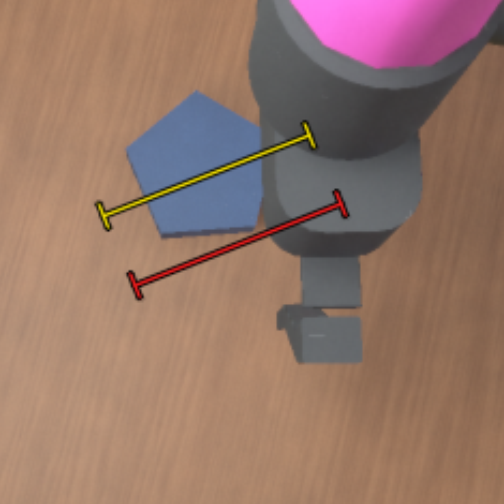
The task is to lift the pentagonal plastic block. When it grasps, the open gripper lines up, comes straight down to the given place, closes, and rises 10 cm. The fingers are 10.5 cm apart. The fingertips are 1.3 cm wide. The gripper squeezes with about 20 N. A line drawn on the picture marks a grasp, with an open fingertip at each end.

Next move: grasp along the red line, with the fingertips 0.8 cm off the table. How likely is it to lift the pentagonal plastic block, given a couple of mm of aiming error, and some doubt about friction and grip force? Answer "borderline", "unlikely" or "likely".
unlikely
